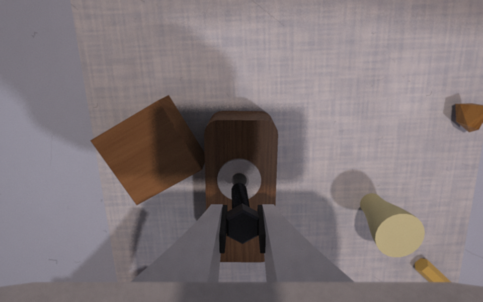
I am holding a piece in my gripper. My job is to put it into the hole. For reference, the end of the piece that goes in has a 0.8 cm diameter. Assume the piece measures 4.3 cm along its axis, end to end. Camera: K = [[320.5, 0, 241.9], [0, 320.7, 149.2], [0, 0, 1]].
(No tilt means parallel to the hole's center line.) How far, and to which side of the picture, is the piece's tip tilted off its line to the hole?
2° to the left

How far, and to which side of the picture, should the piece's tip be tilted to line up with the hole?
2° to the right

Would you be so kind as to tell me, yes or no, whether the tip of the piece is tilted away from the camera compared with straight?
Yes

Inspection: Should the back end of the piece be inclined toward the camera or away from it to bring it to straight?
The back end should be inclined 3° away from the camera.

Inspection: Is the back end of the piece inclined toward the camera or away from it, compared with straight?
The back end is inclined 3° toward the camera.
